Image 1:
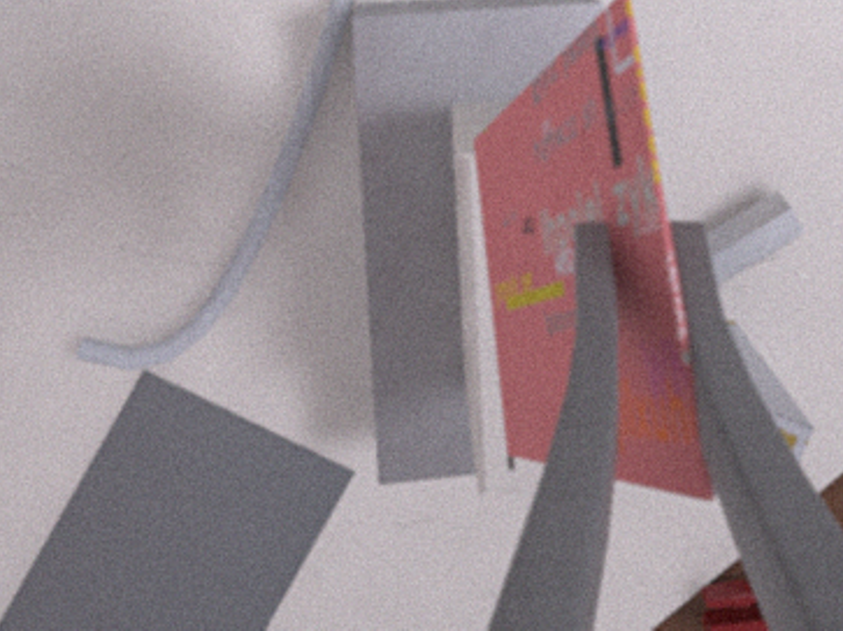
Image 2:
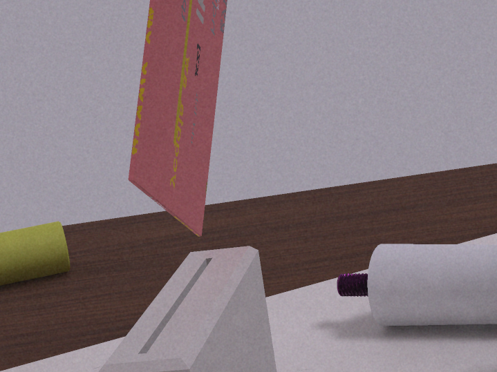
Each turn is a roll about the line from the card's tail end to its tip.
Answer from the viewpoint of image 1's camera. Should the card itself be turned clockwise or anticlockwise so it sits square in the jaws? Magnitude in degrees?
Clockwise, 7°
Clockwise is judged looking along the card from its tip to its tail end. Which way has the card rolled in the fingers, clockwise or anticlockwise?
Clockwise
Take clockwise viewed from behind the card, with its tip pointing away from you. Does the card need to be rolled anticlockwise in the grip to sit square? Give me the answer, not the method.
No
